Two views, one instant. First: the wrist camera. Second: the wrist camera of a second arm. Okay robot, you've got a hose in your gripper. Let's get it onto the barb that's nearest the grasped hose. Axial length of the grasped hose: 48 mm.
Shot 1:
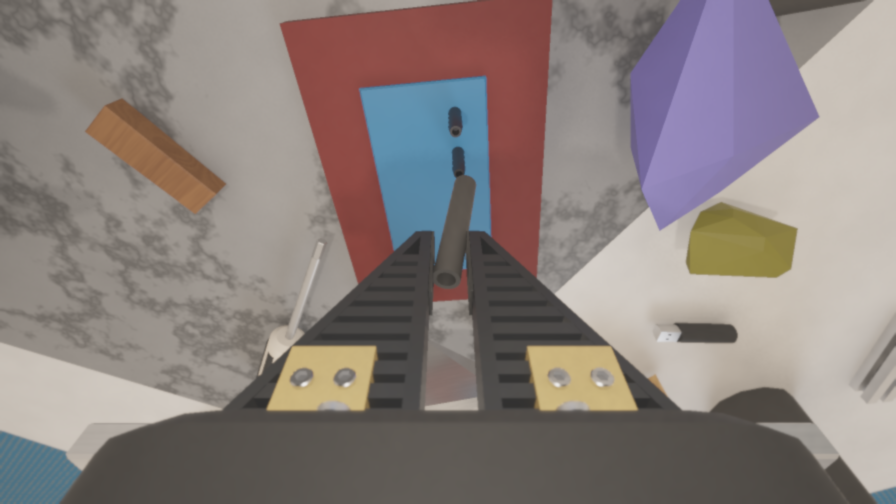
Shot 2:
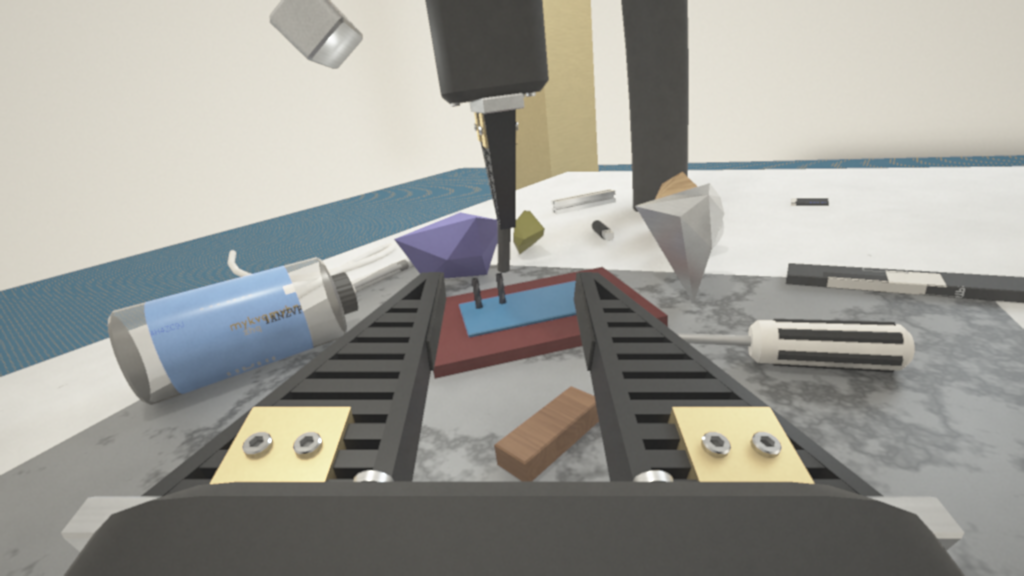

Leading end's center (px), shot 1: (465, 184)
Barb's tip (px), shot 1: (459, 174)
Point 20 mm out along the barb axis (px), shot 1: (460, 200)
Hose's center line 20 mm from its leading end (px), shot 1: (458, 217)
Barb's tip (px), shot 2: (498, 273)
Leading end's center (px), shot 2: (503, 270)
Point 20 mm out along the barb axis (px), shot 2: (494, 244)
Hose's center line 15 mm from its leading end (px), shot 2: (503, 249)
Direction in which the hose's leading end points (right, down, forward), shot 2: [-0.02, 0.86, 0.51]
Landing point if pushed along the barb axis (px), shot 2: (503, 271)
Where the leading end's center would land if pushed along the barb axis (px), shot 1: (465, 182)
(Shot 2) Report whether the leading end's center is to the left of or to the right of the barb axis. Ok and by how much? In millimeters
3.3 mm right
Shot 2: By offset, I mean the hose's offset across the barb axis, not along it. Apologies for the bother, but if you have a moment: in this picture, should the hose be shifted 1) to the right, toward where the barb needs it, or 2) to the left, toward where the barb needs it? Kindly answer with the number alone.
2
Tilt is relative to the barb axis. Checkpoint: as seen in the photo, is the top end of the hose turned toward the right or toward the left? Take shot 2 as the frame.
right
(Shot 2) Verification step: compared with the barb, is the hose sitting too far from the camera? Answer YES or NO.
YES
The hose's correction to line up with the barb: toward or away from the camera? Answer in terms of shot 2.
Toward
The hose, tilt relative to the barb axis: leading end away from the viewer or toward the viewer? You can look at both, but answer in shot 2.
Away
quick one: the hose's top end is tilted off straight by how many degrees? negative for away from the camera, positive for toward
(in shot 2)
+7.9°
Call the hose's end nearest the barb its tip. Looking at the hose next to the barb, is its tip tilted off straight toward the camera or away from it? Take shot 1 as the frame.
Its tip is tilted off toward the camera.
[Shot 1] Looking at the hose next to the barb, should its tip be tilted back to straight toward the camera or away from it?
Its tip should be tilted back away from the camera.
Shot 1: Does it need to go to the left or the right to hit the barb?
left
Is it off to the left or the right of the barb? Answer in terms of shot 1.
right
